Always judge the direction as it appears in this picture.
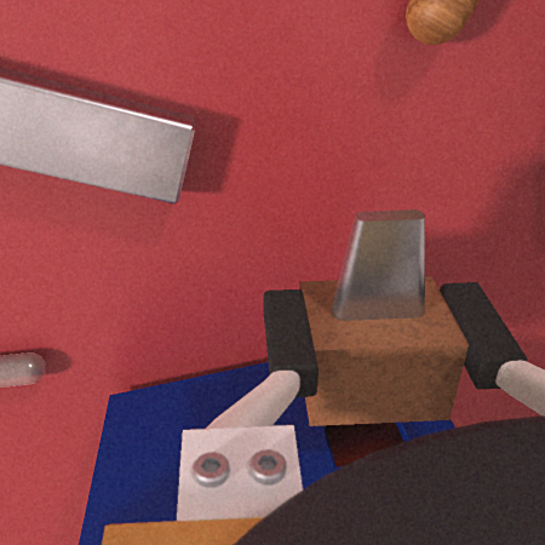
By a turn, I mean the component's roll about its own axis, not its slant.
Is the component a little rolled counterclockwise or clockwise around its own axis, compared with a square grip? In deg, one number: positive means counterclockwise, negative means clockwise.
0
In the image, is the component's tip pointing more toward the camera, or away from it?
Away
